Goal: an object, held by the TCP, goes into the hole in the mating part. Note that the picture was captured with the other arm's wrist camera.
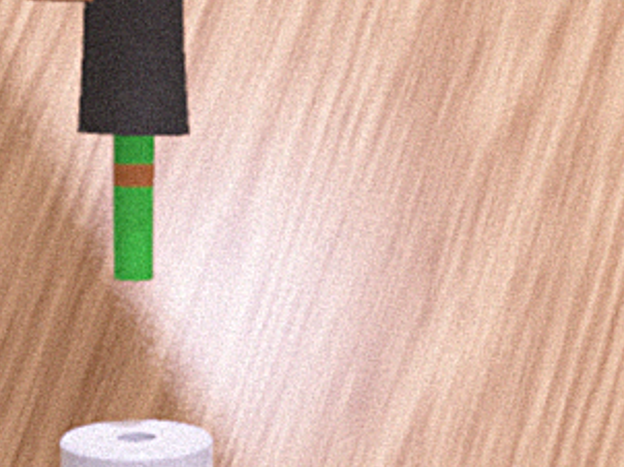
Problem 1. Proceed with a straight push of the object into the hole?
Yes. It's lined up and straight, so slide it straight in.
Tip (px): (133, 278)
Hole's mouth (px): (136, 437)
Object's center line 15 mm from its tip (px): (133, 124)
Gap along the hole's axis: 16.7 mm
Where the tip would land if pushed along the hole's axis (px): (137, 436)
